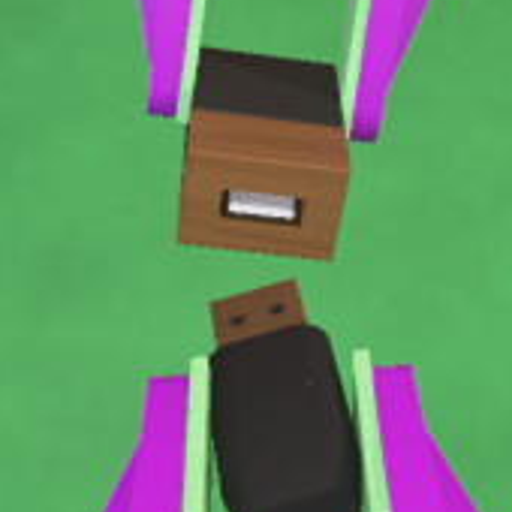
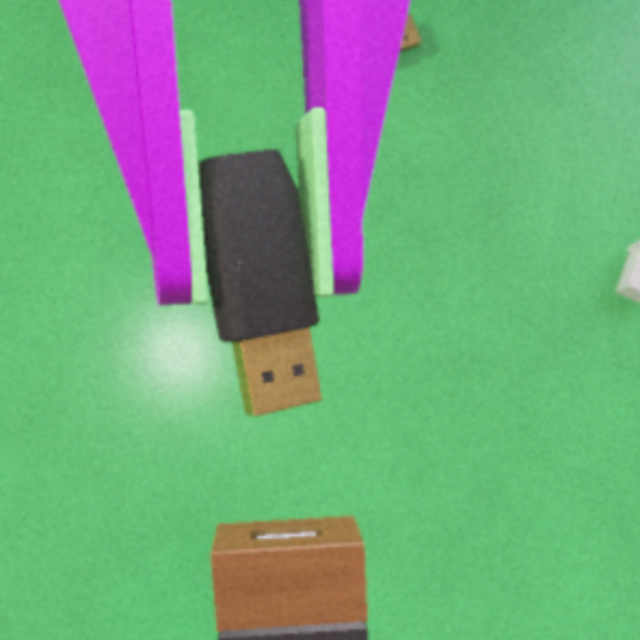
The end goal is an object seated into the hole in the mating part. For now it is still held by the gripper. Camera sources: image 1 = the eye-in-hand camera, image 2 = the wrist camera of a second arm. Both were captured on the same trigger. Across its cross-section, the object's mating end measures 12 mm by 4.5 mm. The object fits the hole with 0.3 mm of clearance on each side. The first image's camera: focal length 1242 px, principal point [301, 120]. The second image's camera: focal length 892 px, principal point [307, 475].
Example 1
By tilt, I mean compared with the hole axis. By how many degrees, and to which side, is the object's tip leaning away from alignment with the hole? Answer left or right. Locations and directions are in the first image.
6.7 degrees, left

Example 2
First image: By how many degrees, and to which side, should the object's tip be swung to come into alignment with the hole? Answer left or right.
6.7 degrees, right

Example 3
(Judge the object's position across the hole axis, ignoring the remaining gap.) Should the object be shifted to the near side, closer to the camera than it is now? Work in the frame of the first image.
Yes

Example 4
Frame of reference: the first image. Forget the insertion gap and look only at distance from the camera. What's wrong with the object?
Too far from the camera.

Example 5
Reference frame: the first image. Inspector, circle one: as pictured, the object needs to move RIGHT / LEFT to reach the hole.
Right

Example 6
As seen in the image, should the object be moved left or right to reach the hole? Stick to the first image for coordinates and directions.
Right

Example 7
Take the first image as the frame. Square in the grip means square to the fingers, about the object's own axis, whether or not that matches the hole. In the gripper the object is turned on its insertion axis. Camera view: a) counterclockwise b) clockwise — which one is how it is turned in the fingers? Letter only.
a

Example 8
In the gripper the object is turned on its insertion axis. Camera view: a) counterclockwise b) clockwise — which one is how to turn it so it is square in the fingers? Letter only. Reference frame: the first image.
b

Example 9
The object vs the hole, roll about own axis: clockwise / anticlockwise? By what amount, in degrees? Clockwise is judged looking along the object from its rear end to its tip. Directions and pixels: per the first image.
22.9° anticlockwise

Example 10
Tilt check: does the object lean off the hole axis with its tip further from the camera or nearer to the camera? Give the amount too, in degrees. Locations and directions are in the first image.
1.4° nearer

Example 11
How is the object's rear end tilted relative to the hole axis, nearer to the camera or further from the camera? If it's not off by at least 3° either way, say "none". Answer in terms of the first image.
none
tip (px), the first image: [256, 301]
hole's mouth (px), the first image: [262, 208]
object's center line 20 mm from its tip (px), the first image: [277, 402]
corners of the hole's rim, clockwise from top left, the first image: [222, 188], [307, 199], [301, 227], [218, 217]
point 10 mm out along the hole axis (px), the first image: [263, 246]
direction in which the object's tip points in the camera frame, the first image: [-0.16, -0.48, 0.86]
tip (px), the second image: [284, 408]
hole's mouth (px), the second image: [286, 532]
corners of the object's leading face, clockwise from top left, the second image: [244, 415], [311, 399], [323, 400], [255, 417]
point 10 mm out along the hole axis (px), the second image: [283, 472]
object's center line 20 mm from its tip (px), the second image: [261, 282]
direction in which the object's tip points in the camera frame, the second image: [0.17, 0.96, 0.22]
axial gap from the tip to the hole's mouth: 20 mm
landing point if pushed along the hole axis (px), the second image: [291, 528]
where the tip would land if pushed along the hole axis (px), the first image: [254, 220]
